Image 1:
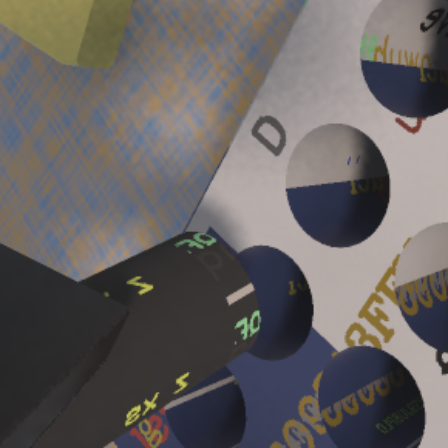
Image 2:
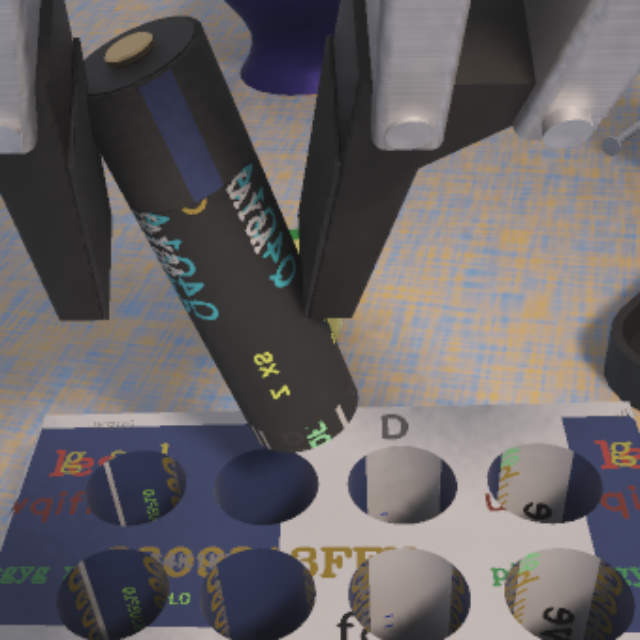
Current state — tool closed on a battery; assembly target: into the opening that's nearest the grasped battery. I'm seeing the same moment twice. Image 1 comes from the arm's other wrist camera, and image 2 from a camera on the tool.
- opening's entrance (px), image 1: (265, 303)
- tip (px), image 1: (212, 293)
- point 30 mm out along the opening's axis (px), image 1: (119, 349)
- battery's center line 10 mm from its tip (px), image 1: (154, 325)
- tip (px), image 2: (304, 411)
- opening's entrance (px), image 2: (265, 485)
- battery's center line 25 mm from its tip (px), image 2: (250, 298)
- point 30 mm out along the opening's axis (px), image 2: (249, 355)
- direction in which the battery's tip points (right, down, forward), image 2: [0.39, 0.68, 0.63]
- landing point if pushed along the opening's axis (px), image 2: (311, 490)
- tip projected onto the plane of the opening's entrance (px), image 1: (294, 270)
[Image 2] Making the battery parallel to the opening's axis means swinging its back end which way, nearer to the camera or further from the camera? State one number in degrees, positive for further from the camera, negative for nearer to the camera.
2
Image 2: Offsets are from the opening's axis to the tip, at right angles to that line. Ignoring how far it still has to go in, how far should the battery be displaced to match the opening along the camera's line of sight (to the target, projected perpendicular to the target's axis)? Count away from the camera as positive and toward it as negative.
+2 mm
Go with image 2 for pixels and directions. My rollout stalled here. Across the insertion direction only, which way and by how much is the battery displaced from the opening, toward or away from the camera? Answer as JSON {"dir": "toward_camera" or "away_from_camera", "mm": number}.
{"dir": "toward_camera", "mm": 2}
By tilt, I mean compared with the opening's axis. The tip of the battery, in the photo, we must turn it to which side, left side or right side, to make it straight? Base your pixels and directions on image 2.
left
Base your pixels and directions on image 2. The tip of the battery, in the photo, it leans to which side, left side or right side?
right
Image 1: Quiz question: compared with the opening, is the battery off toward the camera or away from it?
Toward it
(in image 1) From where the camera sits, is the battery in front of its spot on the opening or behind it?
in front
